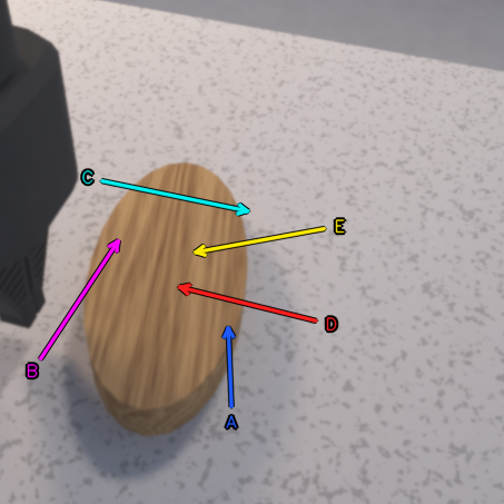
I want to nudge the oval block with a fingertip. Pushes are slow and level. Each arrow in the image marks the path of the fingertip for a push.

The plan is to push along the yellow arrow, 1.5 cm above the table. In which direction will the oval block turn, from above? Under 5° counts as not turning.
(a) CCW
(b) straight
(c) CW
a
